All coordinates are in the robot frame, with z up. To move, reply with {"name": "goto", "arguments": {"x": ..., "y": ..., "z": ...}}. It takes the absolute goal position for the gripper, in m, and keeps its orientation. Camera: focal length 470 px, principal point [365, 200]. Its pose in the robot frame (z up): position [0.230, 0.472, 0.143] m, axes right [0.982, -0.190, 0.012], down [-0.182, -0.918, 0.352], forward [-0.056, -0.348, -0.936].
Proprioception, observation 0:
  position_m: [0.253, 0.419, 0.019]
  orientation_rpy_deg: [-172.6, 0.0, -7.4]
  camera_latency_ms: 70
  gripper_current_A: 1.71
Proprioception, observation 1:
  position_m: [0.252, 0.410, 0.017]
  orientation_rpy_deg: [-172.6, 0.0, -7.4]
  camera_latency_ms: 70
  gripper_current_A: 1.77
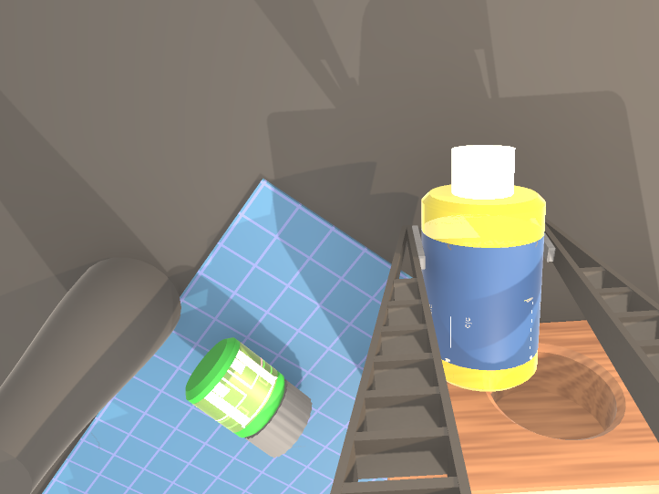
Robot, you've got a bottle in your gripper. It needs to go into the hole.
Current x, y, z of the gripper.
[0.252, 0.410, 0.017]
